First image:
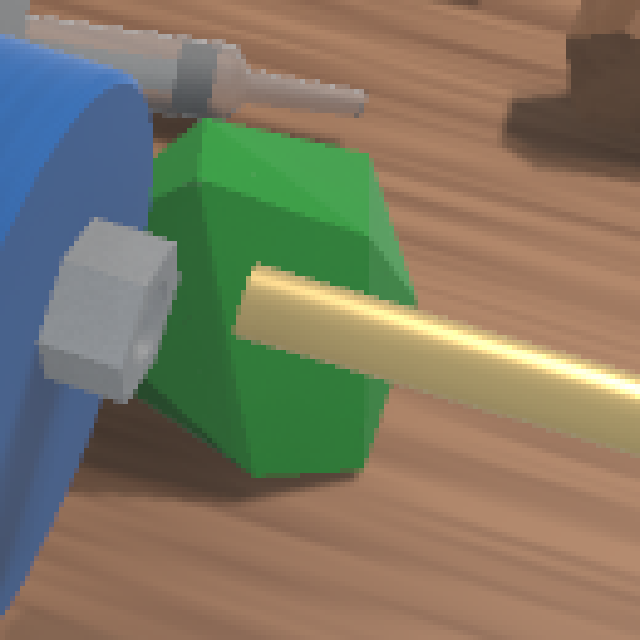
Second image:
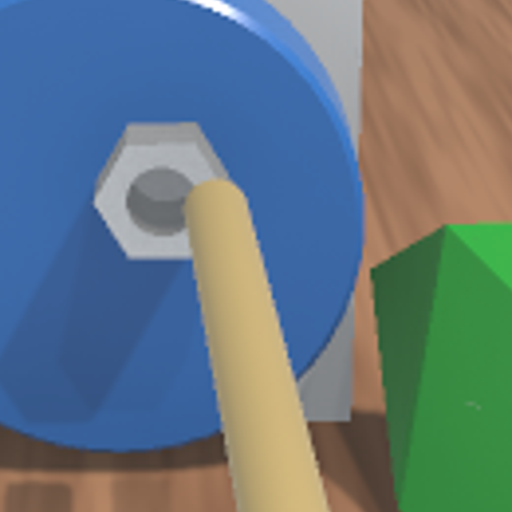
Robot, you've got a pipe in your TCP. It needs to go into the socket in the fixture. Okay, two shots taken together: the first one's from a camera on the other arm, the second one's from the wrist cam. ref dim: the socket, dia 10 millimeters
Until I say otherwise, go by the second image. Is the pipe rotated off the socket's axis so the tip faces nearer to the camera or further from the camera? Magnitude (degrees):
Nearer, 1°
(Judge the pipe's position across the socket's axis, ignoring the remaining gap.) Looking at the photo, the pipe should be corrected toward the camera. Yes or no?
No
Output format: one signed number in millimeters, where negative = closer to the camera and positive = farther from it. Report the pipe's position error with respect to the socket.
-2.2
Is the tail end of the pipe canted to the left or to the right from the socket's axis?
Right
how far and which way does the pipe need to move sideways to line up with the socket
7.2 mm left
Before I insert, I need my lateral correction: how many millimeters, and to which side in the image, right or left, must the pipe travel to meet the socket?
7.2 mm, left
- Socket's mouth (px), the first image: (150, 324)
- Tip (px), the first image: (245, 299)
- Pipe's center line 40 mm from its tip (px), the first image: (601, 404)
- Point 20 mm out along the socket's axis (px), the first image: (322, 380)
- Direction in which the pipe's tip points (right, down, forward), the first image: [-0.93, -0.30, 0.21]
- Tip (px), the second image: (215, 209)
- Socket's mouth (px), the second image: (162, 202)
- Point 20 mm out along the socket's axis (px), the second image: (158, 254)
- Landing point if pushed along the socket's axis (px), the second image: (215, 188)
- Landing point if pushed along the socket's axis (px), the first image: (175, 276)
